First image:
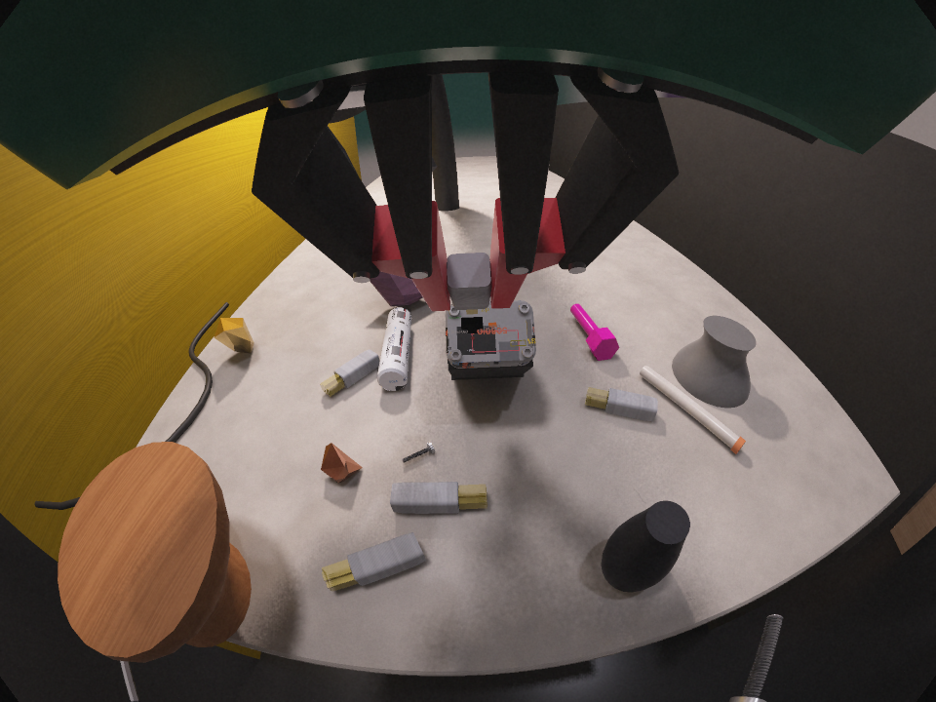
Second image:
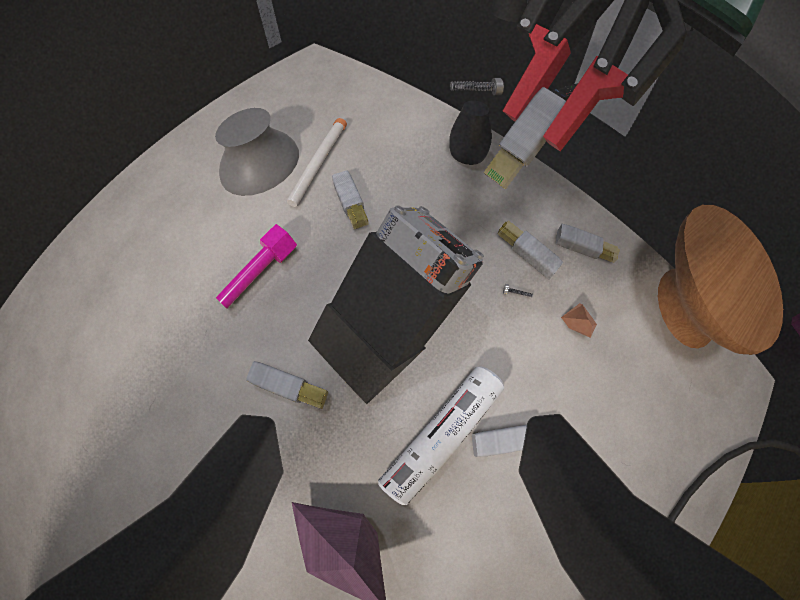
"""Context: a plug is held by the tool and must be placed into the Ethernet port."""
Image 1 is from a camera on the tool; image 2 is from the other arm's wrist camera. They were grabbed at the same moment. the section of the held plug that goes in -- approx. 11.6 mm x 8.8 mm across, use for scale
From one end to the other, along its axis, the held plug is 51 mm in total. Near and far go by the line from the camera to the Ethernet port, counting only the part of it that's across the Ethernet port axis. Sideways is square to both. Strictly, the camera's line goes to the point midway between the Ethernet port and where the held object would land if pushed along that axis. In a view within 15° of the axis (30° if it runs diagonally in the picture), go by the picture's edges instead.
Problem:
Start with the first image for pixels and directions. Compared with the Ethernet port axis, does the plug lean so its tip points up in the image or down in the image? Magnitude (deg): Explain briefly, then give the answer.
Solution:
Tip at (471, 302)
50 mm back along its center line: (468, 270)
If it were straight, that would be at (470, 256)
The difference has a component of 13.6 px down in the image
At about 2.79 px/mm, that's 13.6 / 2.79 = 4.9 mm
Its back end leans asin(4.9 / 50) = 6° that way, so its tip points up in the image
=> up, 6 degrees
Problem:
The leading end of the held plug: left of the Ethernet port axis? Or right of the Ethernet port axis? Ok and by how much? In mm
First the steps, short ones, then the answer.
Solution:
Tip at (471, 302), Ethernet port at (472, 323)
Gap along the axis ≈ 39.4 mm
Pushed straight in, it lands at (472, 323)
Its miss has a component of 0.3 px right
Scale that way ≈ 1.76 px/mm
Offset = 0.3 / 1.76 = 0.2 mm
=> right, 0.2 mm
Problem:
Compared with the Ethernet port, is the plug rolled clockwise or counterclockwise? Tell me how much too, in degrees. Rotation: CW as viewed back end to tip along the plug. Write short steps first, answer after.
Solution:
Across its tip, its midline runs from (459, 303) to (484, 302)
Matched to the Ethernet port, that would run from (459, 303) to (484, 302)
So it's rolled about 0°
=> 0 degrees
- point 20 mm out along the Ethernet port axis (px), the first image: (471, 313)
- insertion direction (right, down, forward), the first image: [0.02, 0.17, 0.99]
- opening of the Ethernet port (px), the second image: (450, 246)
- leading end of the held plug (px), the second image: (494, 181)
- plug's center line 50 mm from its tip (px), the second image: (554, 99)
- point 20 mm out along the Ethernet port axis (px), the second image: (472, 214)
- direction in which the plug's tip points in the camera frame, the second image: [-0.54, 0.74, 0.40]
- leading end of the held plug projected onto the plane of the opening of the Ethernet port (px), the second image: (450, 246)
